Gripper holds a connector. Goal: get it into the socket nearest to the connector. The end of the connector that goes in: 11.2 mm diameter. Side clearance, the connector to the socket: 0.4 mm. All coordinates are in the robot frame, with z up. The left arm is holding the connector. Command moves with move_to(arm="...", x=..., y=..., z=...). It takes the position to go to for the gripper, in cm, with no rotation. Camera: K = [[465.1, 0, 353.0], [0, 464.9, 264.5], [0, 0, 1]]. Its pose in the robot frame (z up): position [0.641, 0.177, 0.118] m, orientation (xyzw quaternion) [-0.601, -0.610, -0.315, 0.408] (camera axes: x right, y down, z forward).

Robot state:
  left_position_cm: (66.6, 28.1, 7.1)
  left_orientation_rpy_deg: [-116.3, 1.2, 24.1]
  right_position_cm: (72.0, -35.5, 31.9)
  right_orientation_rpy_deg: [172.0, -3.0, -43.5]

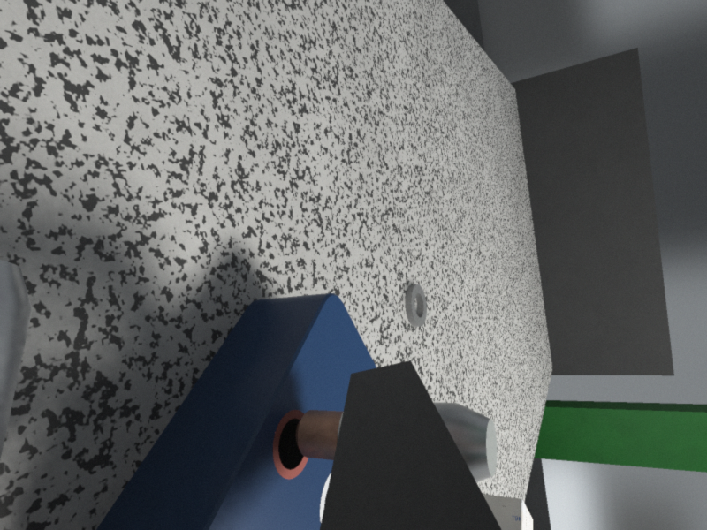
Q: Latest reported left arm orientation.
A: [-116.3, 1.2, 24.1]
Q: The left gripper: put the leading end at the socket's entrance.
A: move_to(arm="left", x=66.8, y=27.9, z=6.9)
